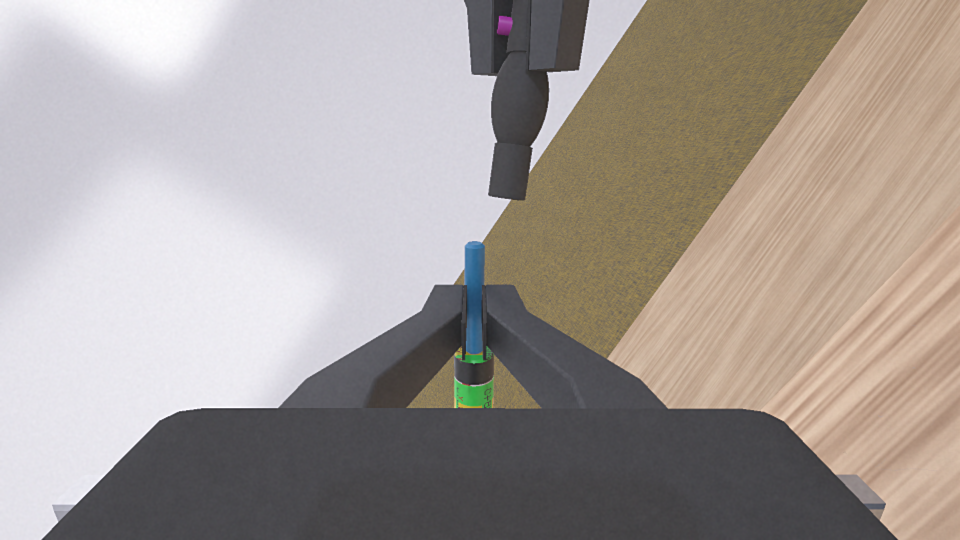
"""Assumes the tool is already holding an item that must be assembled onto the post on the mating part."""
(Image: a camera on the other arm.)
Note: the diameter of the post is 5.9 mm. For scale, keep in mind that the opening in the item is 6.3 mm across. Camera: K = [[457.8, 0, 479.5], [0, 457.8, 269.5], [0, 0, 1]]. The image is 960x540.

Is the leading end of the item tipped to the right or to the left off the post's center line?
left
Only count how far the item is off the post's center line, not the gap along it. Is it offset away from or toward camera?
Away
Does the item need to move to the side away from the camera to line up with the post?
No
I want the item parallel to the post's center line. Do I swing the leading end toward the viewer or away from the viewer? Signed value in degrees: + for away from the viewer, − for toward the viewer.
8
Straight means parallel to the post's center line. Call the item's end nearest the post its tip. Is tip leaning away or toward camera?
toward
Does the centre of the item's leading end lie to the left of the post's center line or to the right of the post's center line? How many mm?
8.9 mm right
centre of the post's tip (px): [474, 243]
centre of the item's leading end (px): [506, 198]
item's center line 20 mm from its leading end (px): [516, 127]
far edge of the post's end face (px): [474, 241]
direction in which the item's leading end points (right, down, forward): [-0.13, 0.97, 0.20]
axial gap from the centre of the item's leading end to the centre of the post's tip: 11.6 mm
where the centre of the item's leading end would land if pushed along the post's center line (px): [505, 236]
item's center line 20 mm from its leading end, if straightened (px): [508, 126]
